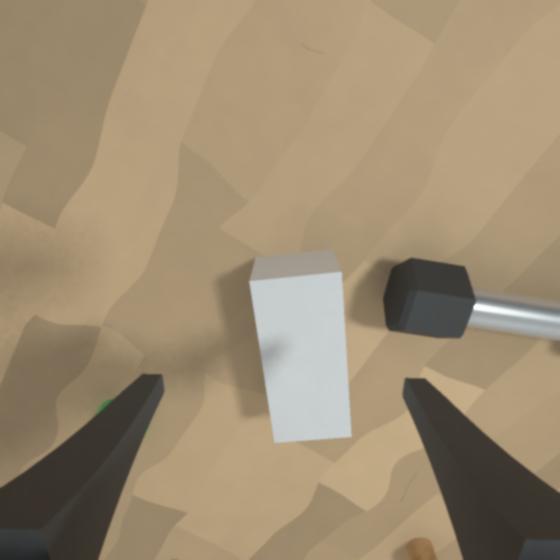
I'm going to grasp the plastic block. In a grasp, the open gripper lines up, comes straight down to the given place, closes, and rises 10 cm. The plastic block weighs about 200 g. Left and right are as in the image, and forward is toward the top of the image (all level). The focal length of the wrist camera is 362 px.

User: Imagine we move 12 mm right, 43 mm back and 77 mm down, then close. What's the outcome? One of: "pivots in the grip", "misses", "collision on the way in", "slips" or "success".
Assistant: success

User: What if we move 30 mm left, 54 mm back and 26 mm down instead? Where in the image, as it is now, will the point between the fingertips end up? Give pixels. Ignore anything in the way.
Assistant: (217, 446)

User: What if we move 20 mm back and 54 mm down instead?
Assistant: (283, 350)

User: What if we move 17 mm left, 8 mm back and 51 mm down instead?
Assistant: (249, 331)

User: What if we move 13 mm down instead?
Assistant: (283, 363)

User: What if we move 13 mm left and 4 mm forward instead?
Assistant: (244, 375)

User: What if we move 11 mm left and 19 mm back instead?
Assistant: (253, 426)

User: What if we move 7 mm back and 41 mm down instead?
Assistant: (283, 340)

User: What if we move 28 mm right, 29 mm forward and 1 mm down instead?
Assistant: (371, 307)
